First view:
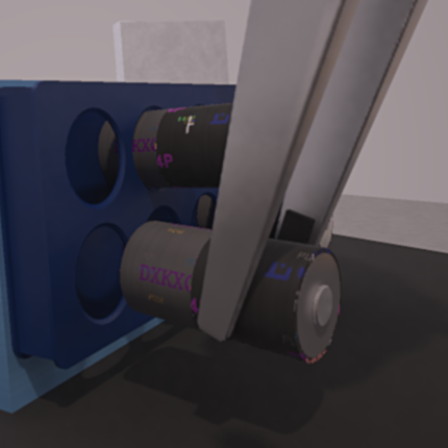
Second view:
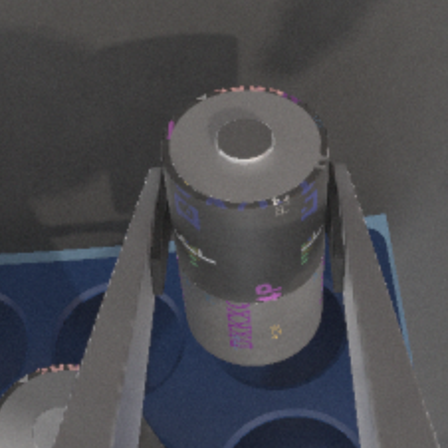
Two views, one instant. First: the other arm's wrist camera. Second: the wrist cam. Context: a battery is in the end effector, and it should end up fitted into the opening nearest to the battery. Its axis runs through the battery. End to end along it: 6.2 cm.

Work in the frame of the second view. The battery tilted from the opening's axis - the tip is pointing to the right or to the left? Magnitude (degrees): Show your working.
Tip at x=253, y=308
50 mm back along its center line: x=246, y=179
If it were straight, that would be at x=219, y=195
The difference has a component of 30.7 px to the right
At about 4.93 px/mm, that's 30.7 / 4.93 = 6.2 mm
Its tail end leans asin(6.2 / 50) = 7° that way, so its tip points to the left
Final answer: 7° left
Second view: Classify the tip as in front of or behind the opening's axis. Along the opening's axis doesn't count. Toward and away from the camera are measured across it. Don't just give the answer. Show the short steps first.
The second view: tip at x=253, y=308, opening at x=277, y=325
The first view: tip at x=149, y=266, opening at x=106, y=272
Let g be the gap along the axis, d the offset away from the second view's camera, and s the offset to the right in the second view
s ≈ -4.6 mm
In the second view it looks 5.6 mm out along the axis: 0.46 g + 0.89 d + 0.02 s = 5.6
In the first view it looks 15.1 mm out along the axis: 0.82 g + 0.27 d - 0.51 s = 15.1
Solving: g = 16.2 mm, d = -2.0 mm
Final answer: In front
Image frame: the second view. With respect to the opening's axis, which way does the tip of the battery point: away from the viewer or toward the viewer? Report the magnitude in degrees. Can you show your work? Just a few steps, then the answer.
Tip at x=253, y=308
50 mm back along its center line: x=246, y=179
If it were straight, that would be at x=219, y=195
The difference has a component of 9.9 px away from the viewer
At about 3.94 px/mm, that's 9.9 / 3.94 = 2.5 mm
Its tail end leans asin(2.5 / 50) = 3° that way, so its tip points toward the viewer
Final answer: 3° toward
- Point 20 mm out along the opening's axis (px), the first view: x=152, y=278
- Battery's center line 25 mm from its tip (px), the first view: x=209, y=280
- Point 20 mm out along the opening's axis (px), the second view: x=268, y=289
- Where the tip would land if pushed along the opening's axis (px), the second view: x=262, y=336
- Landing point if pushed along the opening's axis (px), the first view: x=112, y=262
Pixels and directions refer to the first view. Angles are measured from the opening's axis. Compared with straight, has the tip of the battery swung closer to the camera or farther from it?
farther
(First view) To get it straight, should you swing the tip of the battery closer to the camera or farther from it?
closer
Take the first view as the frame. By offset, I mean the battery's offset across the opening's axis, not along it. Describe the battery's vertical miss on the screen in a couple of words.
Too far up
